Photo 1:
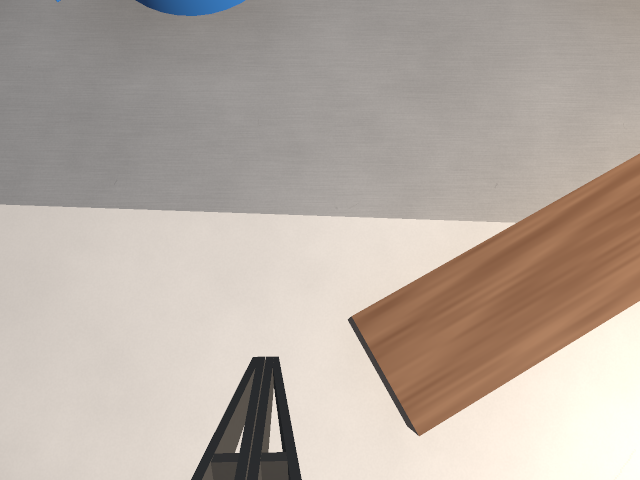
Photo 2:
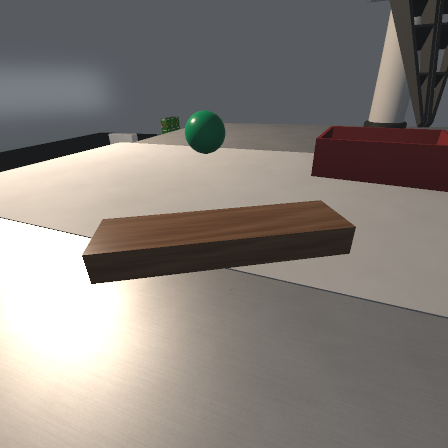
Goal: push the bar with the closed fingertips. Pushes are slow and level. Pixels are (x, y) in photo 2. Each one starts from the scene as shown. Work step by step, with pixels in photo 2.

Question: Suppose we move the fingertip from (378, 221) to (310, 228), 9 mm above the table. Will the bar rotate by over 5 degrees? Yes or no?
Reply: Center of mass: (223, 236)
The line of the push goes through the center of mass.
That leaves almost no lever to turn it.
Answer: No

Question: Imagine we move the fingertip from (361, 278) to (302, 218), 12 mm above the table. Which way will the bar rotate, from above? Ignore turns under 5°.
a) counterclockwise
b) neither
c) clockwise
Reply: Center of mass: (223, 236)
Looking along the push, its line passes 60 mm right of the center of mass.
Pushing on the right turns it counterclockwise.
Answer: a

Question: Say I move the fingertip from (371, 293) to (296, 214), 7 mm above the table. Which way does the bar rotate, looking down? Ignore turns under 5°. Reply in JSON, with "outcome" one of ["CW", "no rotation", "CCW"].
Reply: Center of mass: (223, 236)
Looking along the push, its line passes 62 mm right of the center of mass.
Pushing on the right turns it counterclockwise.
Answer: {"outcome": "CCW"}

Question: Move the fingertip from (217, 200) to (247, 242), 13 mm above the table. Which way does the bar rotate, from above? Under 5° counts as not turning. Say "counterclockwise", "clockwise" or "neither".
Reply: Center of mass: (223, 236)
Looking along the push, its line passes 10 mm left of the center of mass.
Pushing on the left turns it clockwise.
Answer: clockwise

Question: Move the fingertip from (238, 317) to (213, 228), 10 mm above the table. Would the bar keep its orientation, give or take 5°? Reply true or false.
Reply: Center of mass: (223, 236)
Looking along the push, its line passes 5 mm left of the center of mass.
Pushing on the left turns it clockwise.
Answer: false

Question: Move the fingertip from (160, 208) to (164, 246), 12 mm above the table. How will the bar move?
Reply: Center of mass: (223, 236)
Looking along the push, its line passes 38 mm right of the center of mass.
Pushing on the right turns it counterclockwise.
Answer: It slides, and turns counterclockwise by about 20° (seen from above).
